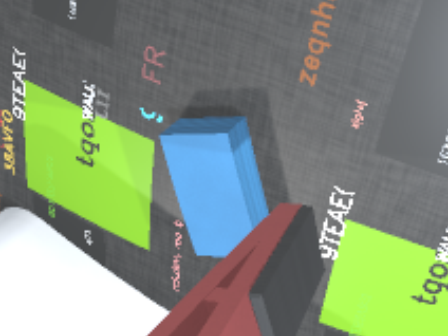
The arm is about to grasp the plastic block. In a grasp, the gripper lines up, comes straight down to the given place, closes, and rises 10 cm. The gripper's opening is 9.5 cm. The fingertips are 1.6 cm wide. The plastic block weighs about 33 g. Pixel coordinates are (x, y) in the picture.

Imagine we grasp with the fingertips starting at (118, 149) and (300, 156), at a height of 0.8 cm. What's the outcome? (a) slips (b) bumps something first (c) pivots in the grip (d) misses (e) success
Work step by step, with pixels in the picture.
Way in: clear.
The fingers overlap it by 0.9 cm from their tips.
Width at the pads: 3.5 cm
Once gripped, the pads press on it head-on.
Weight: about 33 g
Center of mass: (218, 188), 1.7 cm horizontally from the middle of where it's gripped
The pads can hold that.
Answer: e
